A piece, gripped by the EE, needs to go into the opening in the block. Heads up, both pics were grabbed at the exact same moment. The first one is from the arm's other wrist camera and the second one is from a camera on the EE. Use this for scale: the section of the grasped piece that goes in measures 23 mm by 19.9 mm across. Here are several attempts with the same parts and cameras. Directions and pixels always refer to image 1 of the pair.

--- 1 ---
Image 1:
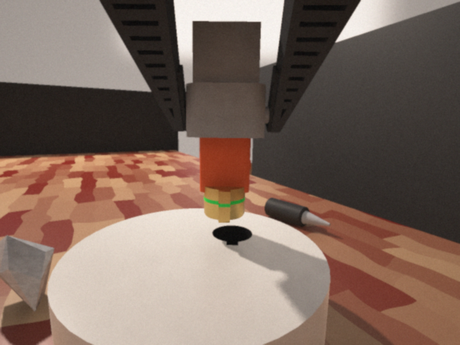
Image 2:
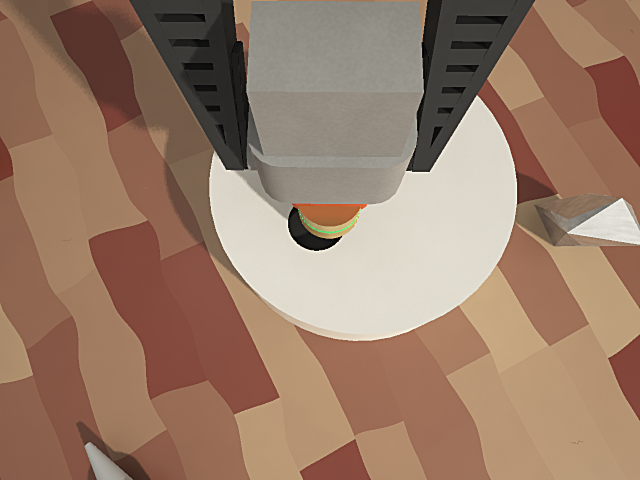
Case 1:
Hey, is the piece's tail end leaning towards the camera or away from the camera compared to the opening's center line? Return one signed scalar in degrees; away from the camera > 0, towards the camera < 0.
0
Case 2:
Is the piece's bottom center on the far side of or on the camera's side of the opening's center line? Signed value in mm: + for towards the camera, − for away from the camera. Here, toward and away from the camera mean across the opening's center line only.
+1.2

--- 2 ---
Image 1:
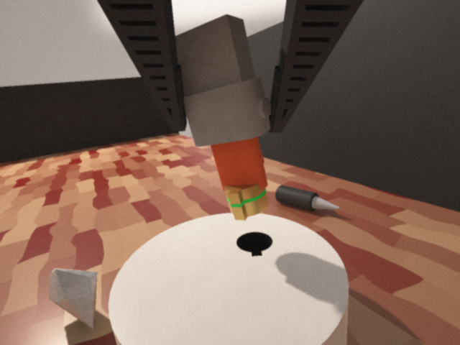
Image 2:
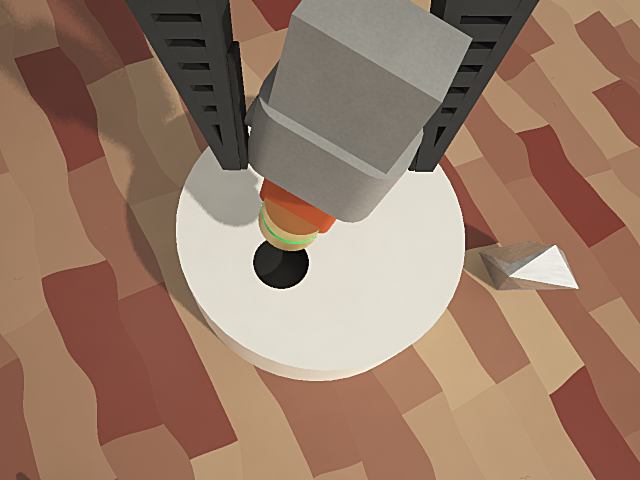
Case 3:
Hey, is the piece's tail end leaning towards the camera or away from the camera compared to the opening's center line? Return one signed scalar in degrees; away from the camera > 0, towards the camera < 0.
-1
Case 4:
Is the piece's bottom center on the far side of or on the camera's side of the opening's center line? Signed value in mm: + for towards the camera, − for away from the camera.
+5.3
